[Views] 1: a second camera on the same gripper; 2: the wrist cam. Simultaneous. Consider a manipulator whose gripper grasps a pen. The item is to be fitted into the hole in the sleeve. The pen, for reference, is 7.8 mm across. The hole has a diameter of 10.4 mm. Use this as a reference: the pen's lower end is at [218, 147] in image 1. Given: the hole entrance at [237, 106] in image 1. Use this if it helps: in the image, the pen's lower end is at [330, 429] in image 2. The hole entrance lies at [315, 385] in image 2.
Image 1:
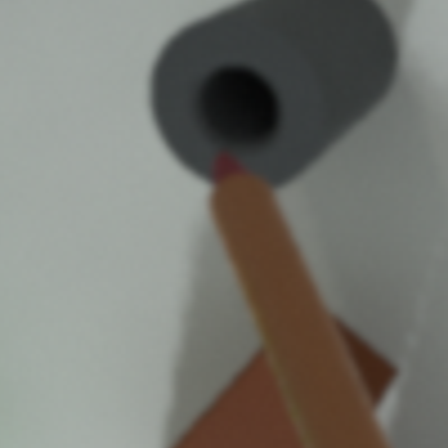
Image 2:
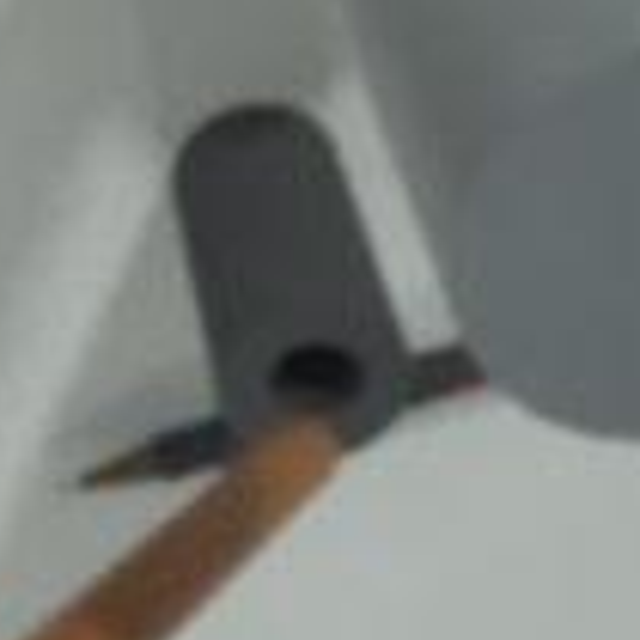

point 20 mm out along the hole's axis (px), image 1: [187, 140]
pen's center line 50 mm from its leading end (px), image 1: [330, 405]
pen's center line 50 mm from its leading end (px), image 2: [188, 559]
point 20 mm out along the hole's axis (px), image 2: [348, 497]
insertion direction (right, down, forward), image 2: [-0.01, -0.54, 0.84]
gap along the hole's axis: 11.8 mm
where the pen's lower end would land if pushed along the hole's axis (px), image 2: [312, 365]
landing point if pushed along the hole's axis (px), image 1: [246, 127]
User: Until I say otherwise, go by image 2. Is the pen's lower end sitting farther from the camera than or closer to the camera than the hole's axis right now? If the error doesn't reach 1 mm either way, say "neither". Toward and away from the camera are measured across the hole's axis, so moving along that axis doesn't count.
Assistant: closer
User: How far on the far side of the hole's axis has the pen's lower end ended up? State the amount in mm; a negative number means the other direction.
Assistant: -2.7
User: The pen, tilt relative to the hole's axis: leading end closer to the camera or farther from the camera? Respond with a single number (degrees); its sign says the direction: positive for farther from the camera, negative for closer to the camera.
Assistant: 29
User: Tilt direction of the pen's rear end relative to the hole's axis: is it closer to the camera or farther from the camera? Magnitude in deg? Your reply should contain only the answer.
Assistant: closer, 29 degrees
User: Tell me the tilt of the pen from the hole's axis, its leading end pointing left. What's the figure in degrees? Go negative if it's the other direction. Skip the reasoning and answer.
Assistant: -17
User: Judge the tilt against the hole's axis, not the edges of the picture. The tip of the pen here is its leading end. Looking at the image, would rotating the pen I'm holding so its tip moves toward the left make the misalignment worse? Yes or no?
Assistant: No
